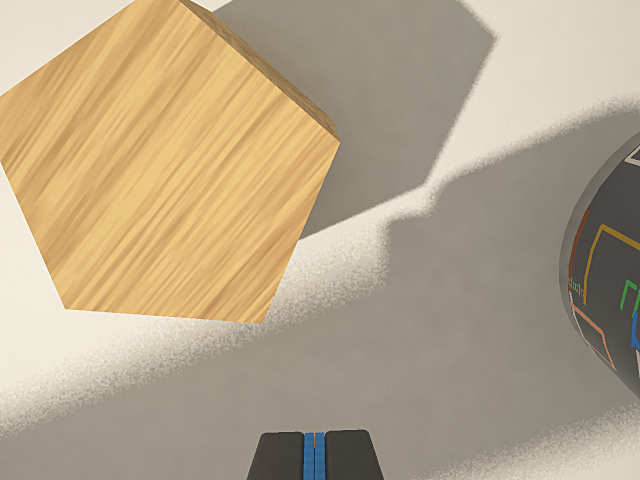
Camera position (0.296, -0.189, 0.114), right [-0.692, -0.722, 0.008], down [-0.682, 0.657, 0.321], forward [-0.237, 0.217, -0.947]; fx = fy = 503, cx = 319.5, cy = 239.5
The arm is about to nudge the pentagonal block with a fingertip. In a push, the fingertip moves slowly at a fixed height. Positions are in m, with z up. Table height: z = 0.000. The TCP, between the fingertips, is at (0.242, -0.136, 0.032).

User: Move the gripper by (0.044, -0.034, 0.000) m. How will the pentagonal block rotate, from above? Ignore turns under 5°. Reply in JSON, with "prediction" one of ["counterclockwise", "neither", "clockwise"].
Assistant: {"prediction": "counterclockwise"}

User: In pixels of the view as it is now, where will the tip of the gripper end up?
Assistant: (278, 193)
